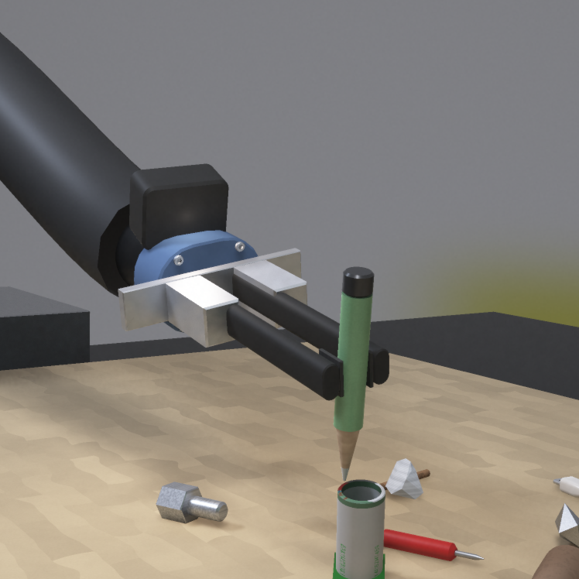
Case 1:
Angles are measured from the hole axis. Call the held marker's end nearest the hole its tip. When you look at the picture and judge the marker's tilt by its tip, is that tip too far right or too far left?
The tip is too far left.
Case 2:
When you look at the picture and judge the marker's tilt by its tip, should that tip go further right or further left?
The tip should go further right.
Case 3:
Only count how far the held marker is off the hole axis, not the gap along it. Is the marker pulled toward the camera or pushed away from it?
pushed
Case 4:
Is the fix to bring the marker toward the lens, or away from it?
Toward the lens, 5.8 mm.
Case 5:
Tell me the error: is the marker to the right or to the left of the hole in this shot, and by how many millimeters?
To the left, 7.4 millimeters
